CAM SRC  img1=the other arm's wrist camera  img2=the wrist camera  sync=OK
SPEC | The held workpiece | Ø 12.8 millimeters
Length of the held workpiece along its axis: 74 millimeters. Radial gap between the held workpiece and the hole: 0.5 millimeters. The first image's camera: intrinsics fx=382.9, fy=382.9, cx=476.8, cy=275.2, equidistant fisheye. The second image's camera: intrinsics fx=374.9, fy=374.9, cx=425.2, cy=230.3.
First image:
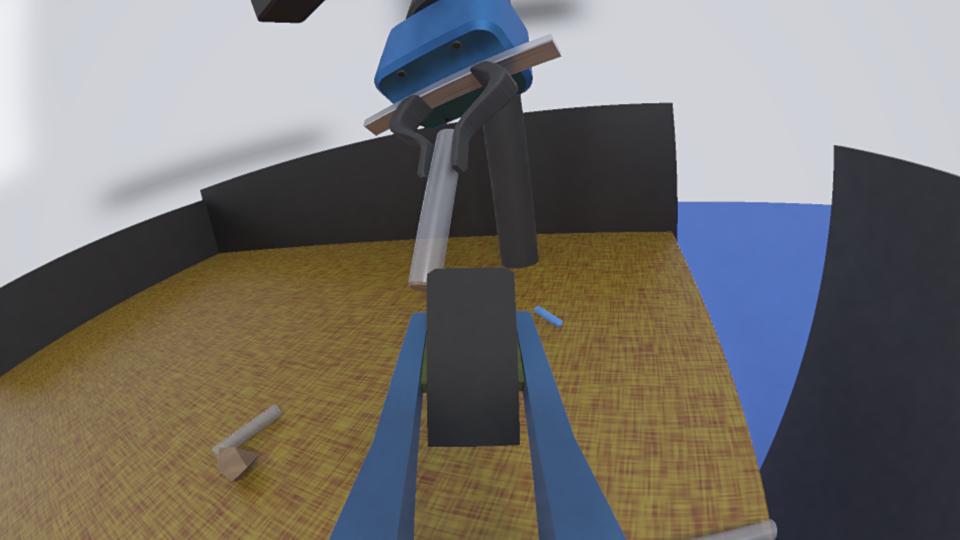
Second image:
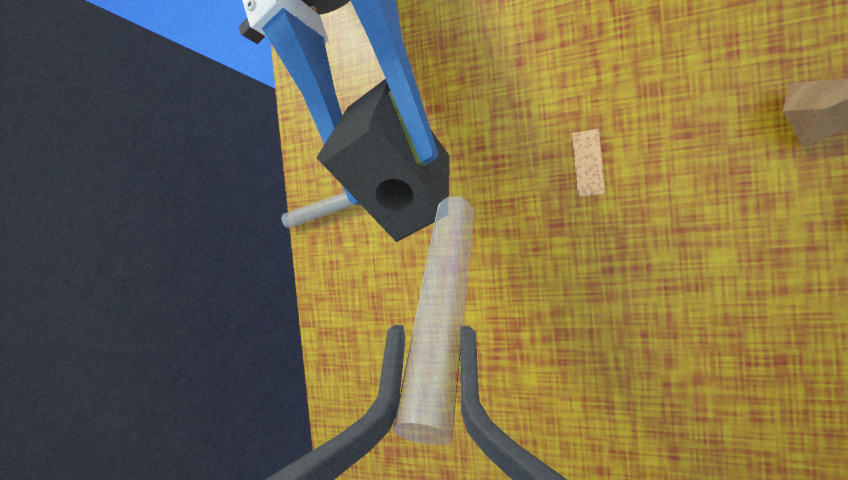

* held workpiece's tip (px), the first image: (423, 288)
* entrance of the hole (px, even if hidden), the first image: (465, 287)
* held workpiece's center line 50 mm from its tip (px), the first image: (442, 179)
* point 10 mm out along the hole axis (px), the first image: (464, 260)
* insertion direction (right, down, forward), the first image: [0.02, 0.96, -0.27]
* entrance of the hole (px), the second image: (394, 195)
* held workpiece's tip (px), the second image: (455, 209)
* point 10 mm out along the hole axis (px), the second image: (390, 211)
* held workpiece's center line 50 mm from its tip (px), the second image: (437, 336)
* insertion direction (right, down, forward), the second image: [0.06, -0.62, 0.78]
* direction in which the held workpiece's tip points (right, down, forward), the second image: [0.15, -0.69, 0.70]
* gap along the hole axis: 3 mm
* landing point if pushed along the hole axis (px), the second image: (455, 203)
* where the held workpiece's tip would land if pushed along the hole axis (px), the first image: (423, 297)
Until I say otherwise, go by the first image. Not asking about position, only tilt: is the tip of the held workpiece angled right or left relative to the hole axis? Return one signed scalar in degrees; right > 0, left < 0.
-8
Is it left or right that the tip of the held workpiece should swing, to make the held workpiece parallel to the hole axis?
right
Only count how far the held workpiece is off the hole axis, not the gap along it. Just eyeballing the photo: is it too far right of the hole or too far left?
It's too far left.
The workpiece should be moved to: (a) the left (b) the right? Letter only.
b
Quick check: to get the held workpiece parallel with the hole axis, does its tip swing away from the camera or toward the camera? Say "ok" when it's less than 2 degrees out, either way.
ok
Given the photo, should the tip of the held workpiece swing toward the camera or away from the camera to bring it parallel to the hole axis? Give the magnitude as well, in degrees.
away, 1 degree
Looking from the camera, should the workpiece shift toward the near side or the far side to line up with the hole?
Near side
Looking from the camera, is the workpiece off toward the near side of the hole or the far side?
Far side
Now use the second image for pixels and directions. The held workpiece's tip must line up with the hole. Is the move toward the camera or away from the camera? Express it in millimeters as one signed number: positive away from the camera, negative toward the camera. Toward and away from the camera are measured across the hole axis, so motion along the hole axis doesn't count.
-1
